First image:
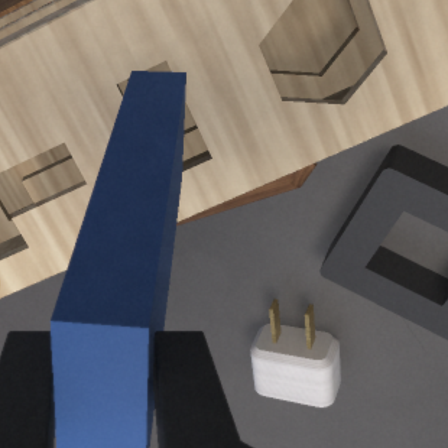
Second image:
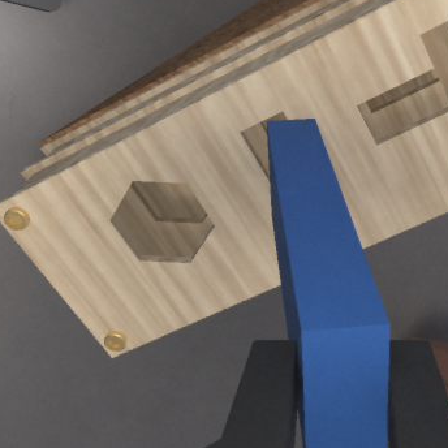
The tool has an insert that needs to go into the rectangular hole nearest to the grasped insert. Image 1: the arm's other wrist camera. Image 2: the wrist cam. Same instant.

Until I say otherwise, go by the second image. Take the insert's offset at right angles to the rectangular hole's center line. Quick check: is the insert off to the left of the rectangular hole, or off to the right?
It's off to the right.
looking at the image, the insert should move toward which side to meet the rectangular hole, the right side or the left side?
the left side
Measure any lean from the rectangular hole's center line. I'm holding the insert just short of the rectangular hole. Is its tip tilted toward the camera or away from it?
Away from the camera.
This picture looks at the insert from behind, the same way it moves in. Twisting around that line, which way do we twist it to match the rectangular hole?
Counterclockwise.
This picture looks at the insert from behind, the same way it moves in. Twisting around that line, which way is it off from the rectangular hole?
Clockwise.
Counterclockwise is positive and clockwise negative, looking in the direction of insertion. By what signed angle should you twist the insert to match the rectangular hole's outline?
+26°
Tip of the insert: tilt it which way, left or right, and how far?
6° to the right
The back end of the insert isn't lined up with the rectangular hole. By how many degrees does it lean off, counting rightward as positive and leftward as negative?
+6°
